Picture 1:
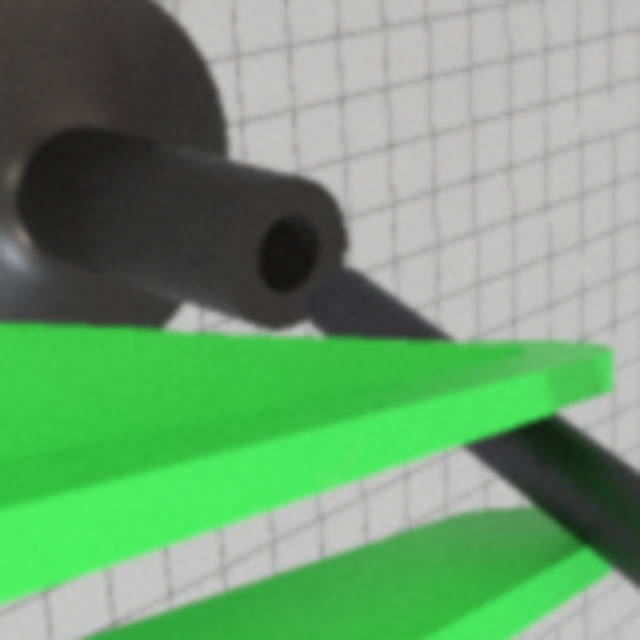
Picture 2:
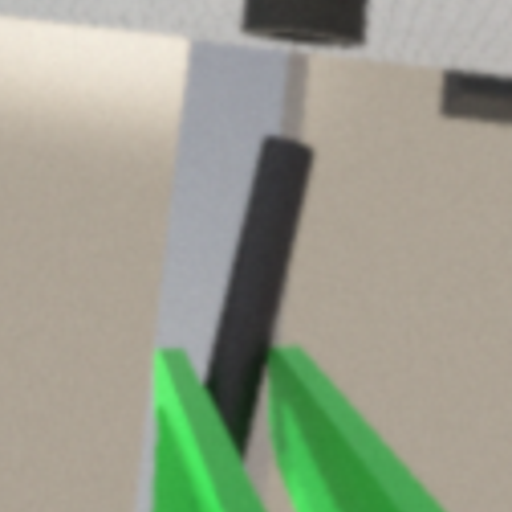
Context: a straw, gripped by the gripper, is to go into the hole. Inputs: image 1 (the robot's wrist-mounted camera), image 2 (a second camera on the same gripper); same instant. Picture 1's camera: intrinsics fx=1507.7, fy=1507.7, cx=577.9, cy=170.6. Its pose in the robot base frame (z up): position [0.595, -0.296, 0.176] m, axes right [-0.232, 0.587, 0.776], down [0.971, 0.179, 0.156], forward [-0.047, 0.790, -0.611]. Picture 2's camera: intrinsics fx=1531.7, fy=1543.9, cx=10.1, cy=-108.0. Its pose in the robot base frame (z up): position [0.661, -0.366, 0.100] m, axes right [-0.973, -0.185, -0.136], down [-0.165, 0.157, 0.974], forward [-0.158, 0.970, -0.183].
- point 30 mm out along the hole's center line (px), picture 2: x=273, y=324
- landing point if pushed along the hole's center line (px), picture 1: x=240, y=270
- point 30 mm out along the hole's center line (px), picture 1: x=561, y=332
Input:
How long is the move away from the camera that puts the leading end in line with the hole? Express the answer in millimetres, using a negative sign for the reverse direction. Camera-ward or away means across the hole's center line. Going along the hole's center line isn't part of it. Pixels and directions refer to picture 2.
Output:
5.1
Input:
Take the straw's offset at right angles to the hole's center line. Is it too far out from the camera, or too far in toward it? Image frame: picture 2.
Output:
Too far in toward the camera, 5.1 mm.
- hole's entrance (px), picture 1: x=288, y=254
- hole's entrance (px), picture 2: x=302, y=38
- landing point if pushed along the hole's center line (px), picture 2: x=300, y=32
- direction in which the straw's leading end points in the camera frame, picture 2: [0.29, -0.88, 0.37]
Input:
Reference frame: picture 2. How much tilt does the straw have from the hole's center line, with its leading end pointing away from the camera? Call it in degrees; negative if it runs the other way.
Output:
13
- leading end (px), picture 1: x=338, y=300
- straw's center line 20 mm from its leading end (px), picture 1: x=483, y=410
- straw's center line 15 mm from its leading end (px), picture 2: x=255, y=288
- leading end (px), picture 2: x=288, y=145
